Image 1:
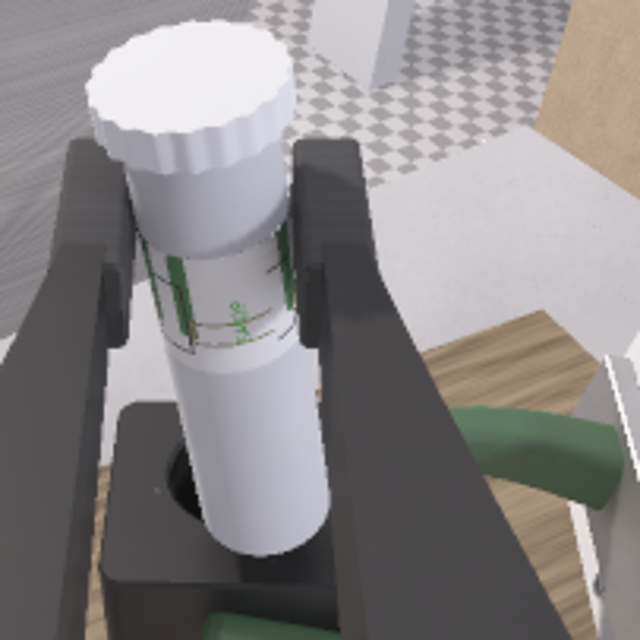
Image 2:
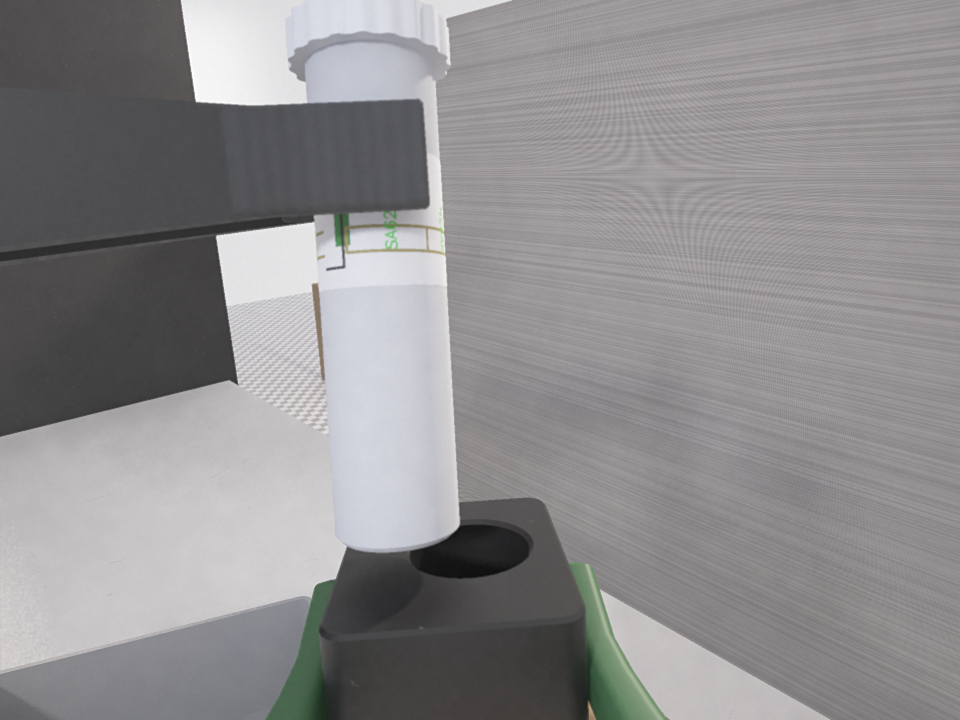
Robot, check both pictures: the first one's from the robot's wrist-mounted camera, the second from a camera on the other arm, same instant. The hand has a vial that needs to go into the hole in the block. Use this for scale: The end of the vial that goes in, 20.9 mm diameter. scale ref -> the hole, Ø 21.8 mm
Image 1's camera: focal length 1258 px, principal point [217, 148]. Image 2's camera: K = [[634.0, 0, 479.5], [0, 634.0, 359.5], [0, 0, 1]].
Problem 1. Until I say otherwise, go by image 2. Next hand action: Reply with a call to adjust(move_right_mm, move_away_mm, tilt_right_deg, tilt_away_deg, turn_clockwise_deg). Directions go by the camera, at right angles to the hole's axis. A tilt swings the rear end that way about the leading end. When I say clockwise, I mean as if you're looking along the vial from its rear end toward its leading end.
adjust(12.2, 5.3, -1, -7, 0)
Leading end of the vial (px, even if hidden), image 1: [266, 505]
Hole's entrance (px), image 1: [232, 471]
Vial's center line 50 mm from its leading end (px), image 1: [224, 273]
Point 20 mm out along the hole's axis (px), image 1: [230, 391]
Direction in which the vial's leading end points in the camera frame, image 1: [0.14, 0.81, 0.57]
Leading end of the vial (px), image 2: [398, 532]
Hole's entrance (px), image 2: [469, 545]
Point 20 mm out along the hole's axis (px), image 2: [462, 439]
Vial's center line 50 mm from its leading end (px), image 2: [380, 235]
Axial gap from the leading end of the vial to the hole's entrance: 6.2 mm
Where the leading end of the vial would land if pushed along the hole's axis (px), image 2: [401, 566]
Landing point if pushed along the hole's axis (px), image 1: [266, 529]
